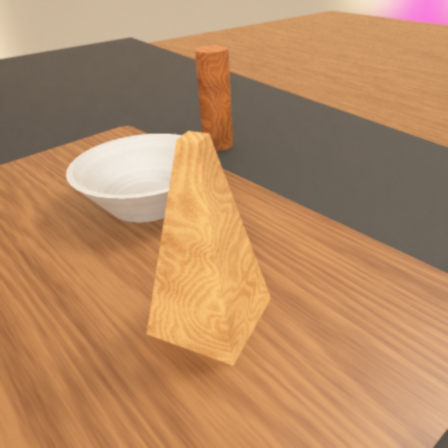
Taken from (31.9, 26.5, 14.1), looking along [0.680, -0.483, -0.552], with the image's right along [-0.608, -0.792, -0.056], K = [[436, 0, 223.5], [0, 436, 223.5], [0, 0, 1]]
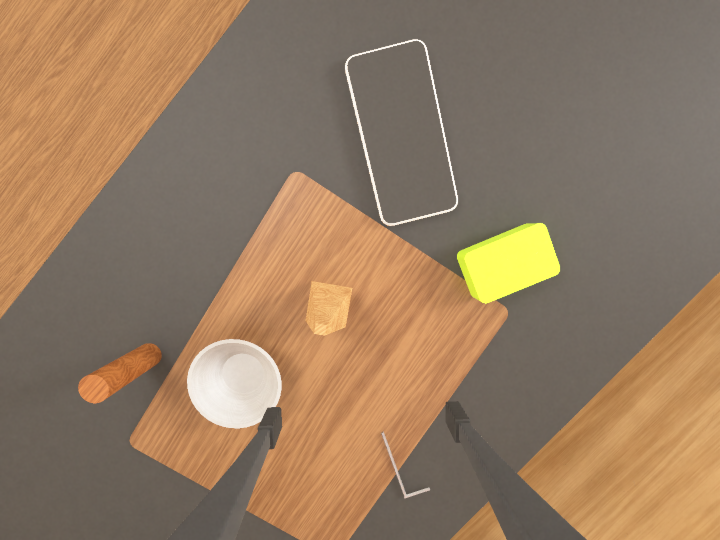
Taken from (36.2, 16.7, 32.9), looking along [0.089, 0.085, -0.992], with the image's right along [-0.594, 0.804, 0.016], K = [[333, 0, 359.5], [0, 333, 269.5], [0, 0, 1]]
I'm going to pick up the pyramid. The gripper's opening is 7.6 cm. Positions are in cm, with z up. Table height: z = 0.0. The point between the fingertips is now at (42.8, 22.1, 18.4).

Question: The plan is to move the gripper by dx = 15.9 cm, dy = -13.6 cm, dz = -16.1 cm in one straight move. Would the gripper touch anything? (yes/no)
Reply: yes
